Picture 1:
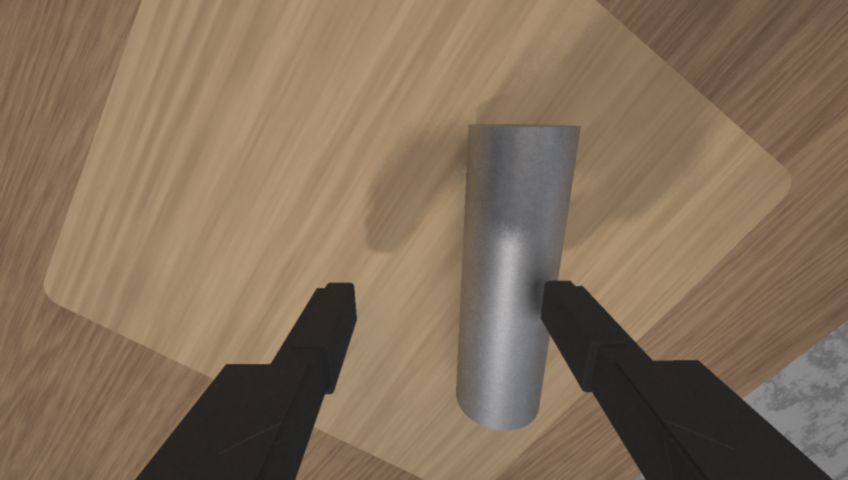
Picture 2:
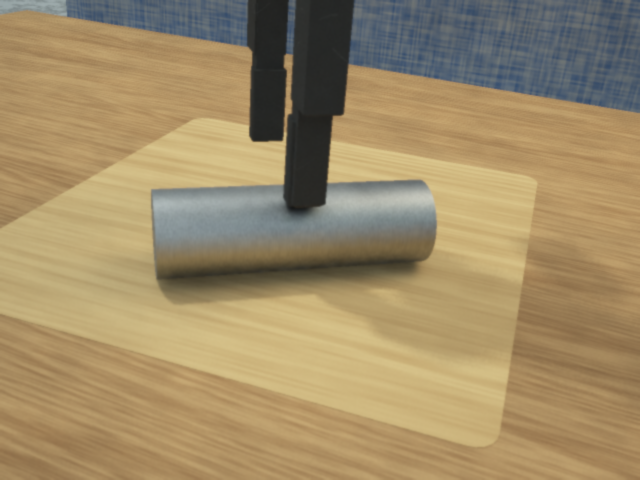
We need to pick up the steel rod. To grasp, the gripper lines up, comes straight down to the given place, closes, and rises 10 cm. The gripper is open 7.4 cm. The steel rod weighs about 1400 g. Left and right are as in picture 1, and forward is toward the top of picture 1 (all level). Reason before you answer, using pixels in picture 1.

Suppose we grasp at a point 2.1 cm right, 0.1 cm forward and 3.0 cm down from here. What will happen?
Open fingertips: (411, 268) and (565, 267)
Their height above the table: 1.1 cm
Way in: clear.
The fingers overlap it by 3.1 cm from their tips.
Width at the pads: 4.1 cm
Once gripped, the pads press on it head-on.
Weight: about 1400 g
Center of mass: (507, 279), 0.1 cm horizontally from the middle of where it's gripped
The pads can hold that.
Answer: It's held firmly, and lifts cleanly.
